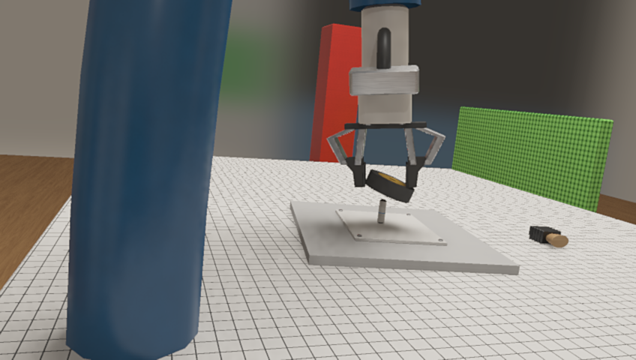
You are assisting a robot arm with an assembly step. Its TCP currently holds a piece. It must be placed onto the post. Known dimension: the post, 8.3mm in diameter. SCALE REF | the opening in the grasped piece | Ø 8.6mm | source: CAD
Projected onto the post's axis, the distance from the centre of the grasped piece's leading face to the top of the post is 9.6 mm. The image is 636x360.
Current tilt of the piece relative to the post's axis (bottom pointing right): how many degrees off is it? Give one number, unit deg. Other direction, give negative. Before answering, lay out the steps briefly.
Bottom at (386, 192)
10 mm back along its center line: (390, 184)
If it were straight, that would be at (387, 183)
The difference has a component of 2.8 px right
At about 0.91 px/mm, that's 2.8 / 0.91 = 3.1 mm
Its tail end leans asin(3.1 / 10) = 18° that way, so its bottom points left
Answer: -18
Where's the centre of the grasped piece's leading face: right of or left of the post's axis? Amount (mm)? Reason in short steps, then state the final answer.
Bottom at (386, 192), post at (383, 199)
Gap along the axis ≈ 9.6 mm
Pushed straight on, it lands at (385, 201)
Its miss has a component of 2.3 px right
Scale that way ≈ 0.9 px/mm
Offset = 2.3 / 0.9 = 2.6 mm
Answer: right, 2.6 mm
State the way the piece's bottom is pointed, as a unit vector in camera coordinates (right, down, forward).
[-0.40, 0.90, 0.18]
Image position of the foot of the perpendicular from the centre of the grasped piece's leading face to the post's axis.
(384, 190)
